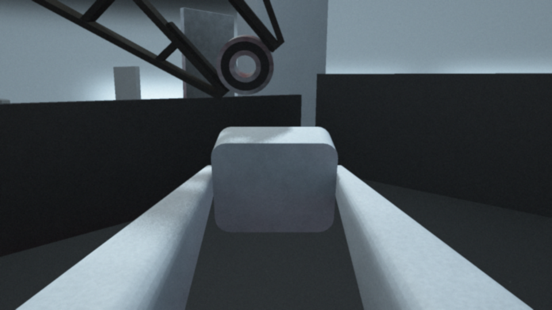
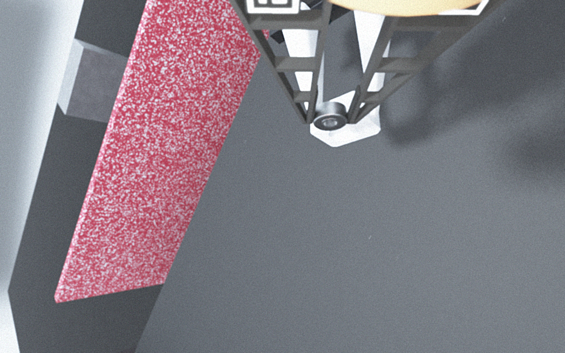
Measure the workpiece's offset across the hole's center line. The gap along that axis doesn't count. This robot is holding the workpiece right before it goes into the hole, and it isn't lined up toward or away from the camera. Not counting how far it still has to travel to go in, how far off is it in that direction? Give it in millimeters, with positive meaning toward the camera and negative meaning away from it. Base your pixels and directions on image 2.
+33.5 mm

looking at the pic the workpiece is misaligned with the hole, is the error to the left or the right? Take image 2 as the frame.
to the left

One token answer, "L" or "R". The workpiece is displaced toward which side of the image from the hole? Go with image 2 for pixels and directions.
L
